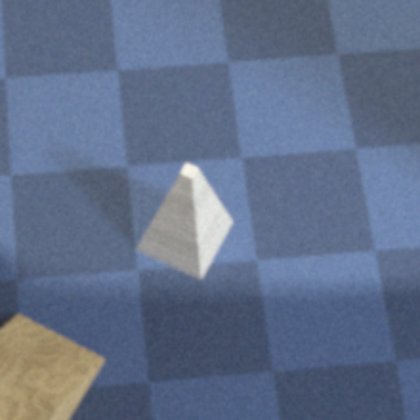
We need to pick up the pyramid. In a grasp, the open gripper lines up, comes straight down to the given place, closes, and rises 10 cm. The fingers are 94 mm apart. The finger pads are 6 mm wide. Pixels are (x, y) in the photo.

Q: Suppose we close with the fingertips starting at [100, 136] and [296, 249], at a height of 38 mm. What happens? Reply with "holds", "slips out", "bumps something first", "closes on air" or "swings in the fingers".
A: holds
